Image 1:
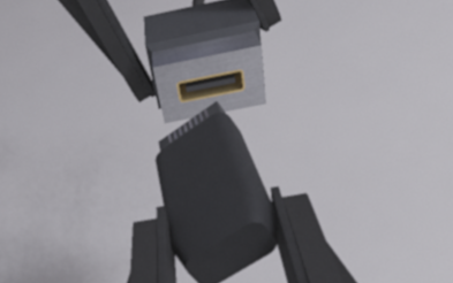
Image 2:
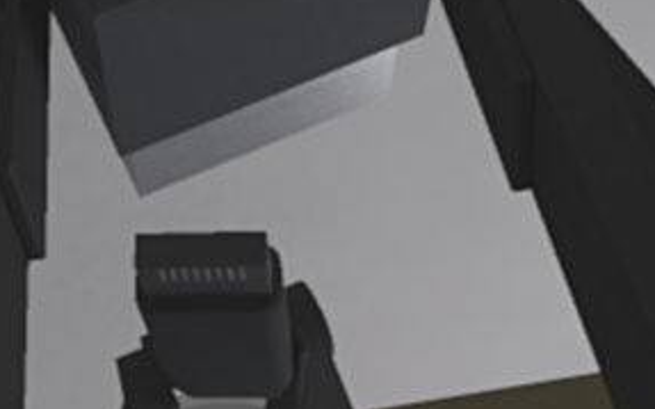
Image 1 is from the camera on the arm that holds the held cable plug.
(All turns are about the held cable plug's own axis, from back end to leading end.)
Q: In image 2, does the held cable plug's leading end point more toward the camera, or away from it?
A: toward
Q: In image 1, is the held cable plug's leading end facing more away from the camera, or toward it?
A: away
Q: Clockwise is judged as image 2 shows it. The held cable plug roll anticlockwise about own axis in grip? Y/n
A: no
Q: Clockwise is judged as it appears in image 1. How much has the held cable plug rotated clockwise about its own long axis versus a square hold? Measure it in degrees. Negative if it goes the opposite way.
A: -24.6
